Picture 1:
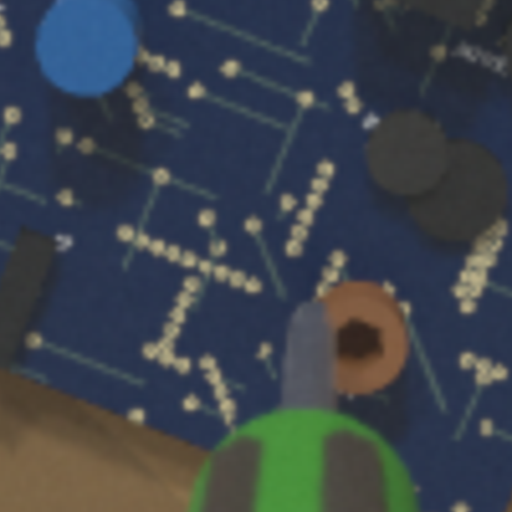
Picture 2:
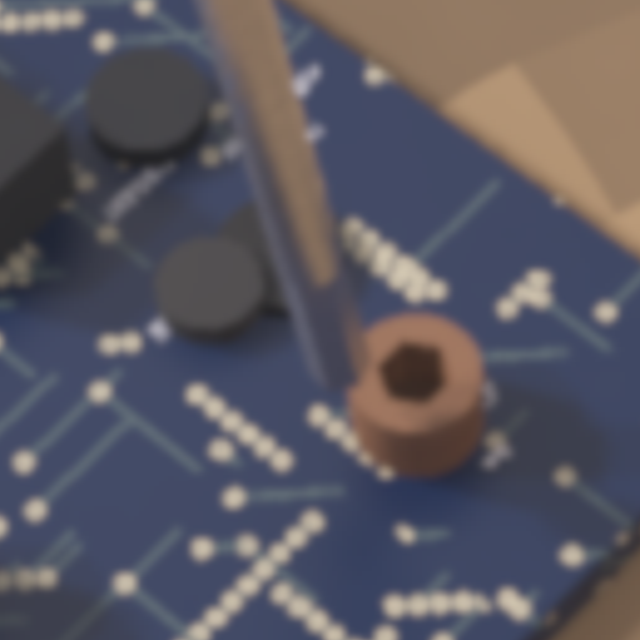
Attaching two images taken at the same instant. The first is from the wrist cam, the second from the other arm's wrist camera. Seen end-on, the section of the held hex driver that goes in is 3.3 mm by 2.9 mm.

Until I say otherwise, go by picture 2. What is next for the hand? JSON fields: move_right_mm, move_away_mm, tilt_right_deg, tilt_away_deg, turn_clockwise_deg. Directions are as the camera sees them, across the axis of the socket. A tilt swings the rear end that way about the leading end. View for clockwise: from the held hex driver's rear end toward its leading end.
{"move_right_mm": 3.8, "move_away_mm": 1.8, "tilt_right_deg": 6, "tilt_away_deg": -3, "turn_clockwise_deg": 19}
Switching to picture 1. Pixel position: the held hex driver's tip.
(312, 322)
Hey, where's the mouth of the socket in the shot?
(357, 345)
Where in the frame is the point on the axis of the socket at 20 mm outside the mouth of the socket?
(356, 422)
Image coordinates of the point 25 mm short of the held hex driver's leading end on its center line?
(310, 372)
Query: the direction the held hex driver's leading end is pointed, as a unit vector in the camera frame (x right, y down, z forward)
[0.05, -0.20, 0.98]
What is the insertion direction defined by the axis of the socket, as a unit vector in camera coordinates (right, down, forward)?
[0.06, -0.31, 0.95]
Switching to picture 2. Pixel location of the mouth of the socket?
(414, 372)
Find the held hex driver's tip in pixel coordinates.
(341, 369)
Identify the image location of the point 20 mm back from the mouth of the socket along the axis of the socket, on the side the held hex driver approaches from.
(401, 166)
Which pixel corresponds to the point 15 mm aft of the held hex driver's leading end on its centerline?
(292, 202)
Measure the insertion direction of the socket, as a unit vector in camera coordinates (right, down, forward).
[0.05, 0.50, 0.86]
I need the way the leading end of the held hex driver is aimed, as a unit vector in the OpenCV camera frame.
[0.16, 0.54, 0.83]
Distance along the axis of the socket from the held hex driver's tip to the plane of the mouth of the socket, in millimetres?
4.1 mm
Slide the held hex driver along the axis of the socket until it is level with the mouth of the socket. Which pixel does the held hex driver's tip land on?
(345, 408)
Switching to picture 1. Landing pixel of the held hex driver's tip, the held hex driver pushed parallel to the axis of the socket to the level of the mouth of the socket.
(313, 308)
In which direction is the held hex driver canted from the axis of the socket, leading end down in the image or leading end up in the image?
Down
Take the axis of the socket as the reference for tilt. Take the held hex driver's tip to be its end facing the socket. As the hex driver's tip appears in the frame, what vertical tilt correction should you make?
Tip tilted up
